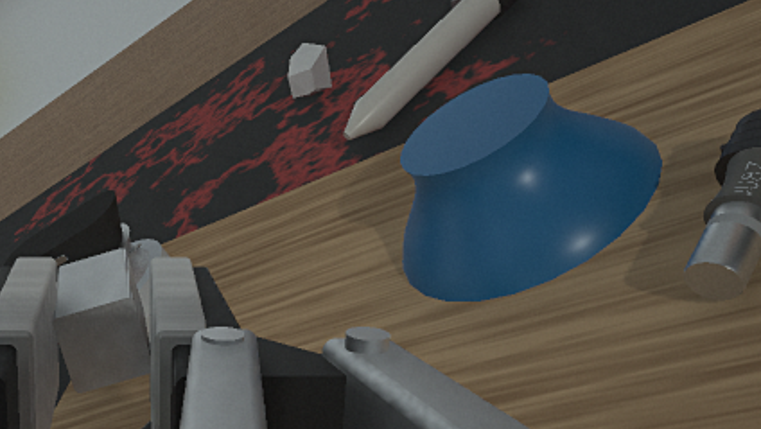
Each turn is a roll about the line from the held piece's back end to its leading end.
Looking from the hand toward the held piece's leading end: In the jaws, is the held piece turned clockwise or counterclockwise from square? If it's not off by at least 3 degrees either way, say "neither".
Counterclockwise
